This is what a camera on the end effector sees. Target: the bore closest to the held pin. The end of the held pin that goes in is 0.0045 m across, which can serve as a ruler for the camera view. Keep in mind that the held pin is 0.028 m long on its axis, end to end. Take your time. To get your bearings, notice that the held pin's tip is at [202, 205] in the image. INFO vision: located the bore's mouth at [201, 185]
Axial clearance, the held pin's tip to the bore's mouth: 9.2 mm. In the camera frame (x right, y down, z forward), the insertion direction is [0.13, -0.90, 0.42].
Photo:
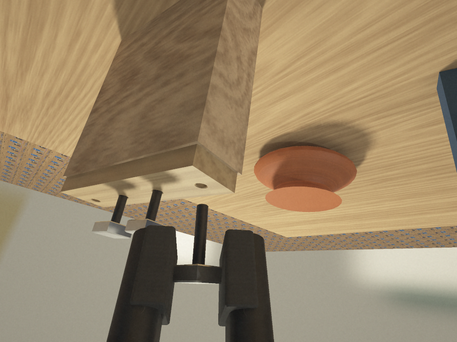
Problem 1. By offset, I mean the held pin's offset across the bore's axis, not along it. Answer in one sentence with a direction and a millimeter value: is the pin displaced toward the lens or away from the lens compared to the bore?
It is displaced 3.9 mm toward the lens.
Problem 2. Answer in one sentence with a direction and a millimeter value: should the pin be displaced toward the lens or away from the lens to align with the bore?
It should be displaced 3.9 mm away from the lens.
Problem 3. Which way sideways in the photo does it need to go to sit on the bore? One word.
left
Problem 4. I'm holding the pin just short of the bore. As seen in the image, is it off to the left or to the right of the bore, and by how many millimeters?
To the right, 2.0 mm
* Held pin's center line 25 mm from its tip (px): [197, 273]
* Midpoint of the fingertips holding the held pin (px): [199, 244]
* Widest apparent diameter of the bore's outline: 11 px
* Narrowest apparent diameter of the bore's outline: 4 px
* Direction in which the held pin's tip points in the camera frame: [0.03, -0.91, 0.41]
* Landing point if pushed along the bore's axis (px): [206, 183]
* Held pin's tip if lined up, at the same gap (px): [197, 207]
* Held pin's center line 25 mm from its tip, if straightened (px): [190, 272]
